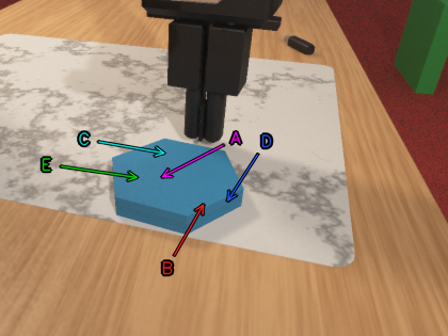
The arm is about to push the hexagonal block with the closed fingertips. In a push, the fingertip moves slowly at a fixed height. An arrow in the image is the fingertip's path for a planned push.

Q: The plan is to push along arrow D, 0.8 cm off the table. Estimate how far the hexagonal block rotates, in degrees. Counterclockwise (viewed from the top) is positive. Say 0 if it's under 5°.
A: -26
